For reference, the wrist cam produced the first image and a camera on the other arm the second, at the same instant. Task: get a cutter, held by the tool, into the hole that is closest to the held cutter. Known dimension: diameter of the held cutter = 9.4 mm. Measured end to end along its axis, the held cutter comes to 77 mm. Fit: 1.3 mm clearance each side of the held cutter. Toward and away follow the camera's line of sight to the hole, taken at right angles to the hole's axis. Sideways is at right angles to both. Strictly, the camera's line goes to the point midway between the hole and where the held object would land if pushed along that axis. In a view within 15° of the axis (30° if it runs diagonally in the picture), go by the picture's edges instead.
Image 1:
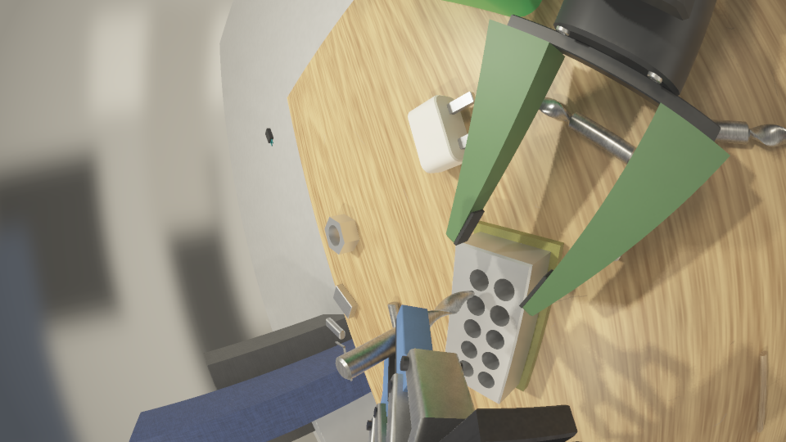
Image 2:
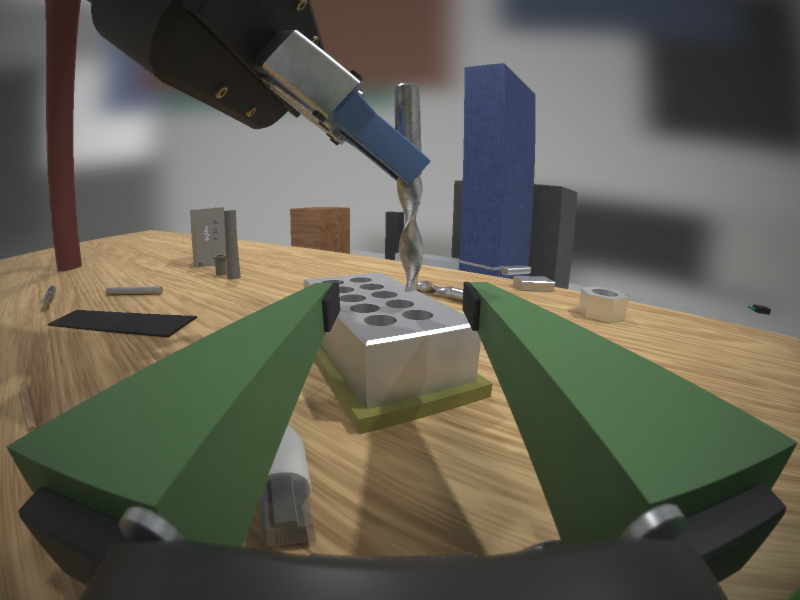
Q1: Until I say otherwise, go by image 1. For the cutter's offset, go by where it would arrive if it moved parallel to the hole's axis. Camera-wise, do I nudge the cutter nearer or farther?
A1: nearer
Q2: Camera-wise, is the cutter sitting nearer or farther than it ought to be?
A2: farther
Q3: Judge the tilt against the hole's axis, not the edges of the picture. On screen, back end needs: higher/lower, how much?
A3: Higher, 3°
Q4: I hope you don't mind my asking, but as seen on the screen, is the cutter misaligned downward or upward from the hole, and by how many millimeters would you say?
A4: Downward, 3.6 mm
